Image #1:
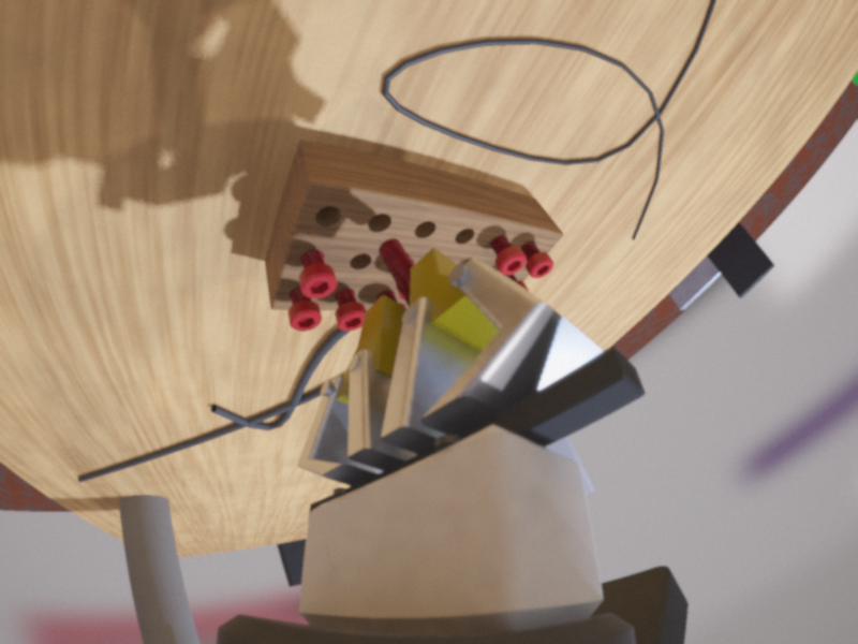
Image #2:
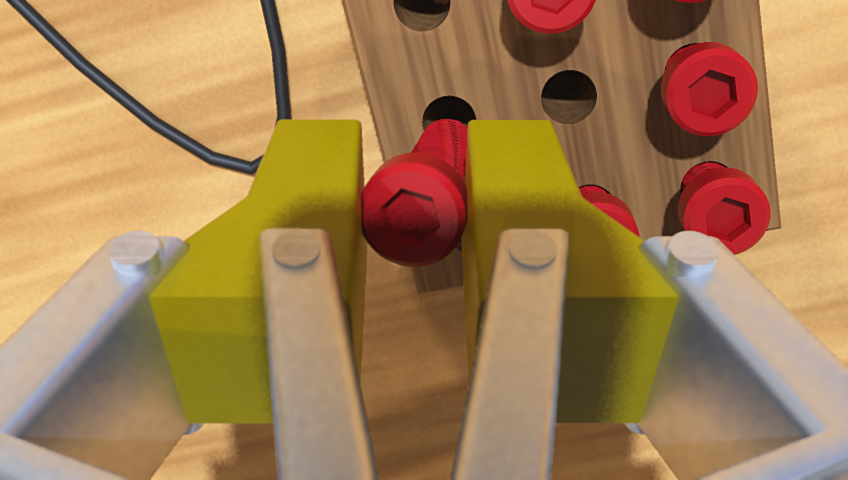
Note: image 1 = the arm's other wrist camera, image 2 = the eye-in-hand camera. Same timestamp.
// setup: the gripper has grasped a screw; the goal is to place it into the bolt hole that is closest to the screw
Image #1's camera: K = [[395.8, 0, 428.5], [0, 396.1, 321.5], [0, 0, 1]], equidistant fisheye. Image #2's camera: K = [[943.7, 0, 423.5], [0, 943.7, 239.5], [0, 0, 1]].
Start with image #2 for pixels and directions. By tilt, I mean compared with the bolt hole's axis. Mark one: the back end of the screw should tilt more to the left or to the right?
right
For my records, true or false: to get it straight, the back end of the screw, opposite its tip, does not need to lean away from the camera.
False
